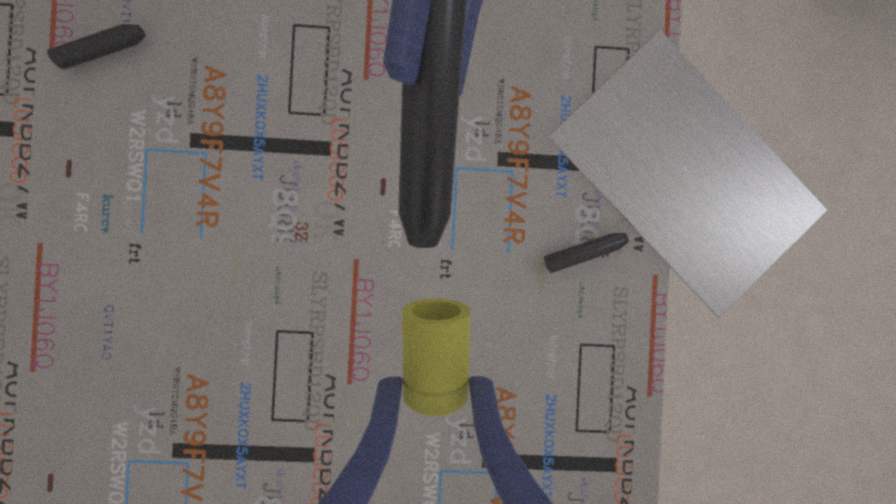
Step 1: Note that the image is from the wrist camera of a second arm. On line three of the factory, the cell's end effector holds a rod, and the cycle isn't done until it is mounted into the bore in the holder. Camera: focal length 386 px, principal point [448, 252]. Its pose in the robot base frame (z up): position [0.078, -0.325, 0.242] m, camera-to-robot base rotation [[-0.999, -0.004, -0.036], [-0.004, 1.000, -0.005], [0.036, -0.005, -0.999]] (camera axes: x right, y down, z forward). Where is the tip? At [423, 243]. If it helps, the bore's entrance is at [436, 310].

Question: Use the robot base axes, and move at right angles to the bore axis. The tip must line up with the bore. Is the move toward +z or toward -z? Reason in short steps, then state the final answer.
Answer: Move to the right ≈ 3.4 mm, along [-1.00, 0.00, -0.01]
Move further from the camera ≈ 21.8 mm, along [0.01, -0.23, -0.97]
z: 3.4 × -0.01 + 21.8 × -0.97 = -21.2 mm
So: -z

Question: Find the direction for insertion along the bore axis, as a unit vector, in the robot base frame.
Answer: [0.00, 0.97, -0.23]

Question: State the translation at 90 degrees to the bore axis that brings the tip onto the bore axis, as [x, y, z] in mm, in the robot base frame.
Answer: [-3.2, -5.1, -21.3]

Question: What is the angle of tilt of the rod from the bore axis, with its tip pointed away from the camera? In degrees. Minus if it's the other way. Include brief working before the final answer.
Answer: If it were straight, the rod would be seen about 78° from end-on
It's seen about 73° from end-on
Its rear end leans 78 - 73 = 5° nearer to the camera, so its tip points further from the camera
So: 5

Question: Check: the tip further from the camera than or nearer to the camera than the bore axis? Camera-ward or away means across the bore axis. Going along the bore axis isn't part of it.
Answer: Nearer

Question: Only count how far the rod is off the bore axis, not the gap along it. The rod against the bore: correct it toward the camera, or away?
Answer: away

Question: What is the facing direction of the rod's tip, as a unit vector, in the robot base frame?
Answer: [0.05, 0.95, -0.31]

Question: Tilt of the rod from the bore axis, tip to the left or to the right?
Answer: Left

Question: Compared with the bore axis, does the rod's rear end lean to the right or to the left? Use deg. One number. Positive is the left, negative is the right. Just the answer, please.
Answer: -3

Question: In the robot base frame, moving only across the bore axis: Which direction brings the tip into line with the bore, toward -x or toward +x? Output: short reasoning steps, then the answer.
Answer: Move to the right ≈ 3.4 mm, along [-1.00, 0.00, -0.01]
Move further from the camera ≈ 21.8 mm, along [0.01, -0.23, -0.97]
x: 3.4 × -1.0 + 21.8 × 0.01 = -3.2 mm
So: -x

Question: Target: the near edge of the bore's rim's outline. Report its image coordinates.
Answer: [436, 320]

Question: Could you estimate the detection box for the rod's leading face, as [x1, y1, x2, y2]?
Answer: [408, 239, 437, 248]

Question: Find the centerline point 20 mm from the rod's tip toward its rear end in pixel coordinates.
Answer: [427, 152]

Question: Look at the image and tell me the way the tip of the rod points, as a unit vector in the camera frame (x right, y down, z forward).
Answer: [-0.07, 0.95, 0.30]

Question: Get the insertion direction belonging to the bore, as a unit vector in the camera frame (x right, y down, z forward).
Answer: [-0.01, 0.97, 0.23]

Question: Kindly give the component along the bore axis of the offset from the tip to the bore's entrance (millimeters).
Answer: 24.6

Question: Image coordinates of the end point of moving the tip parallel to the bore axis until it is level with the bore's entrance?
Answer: [423, 344]
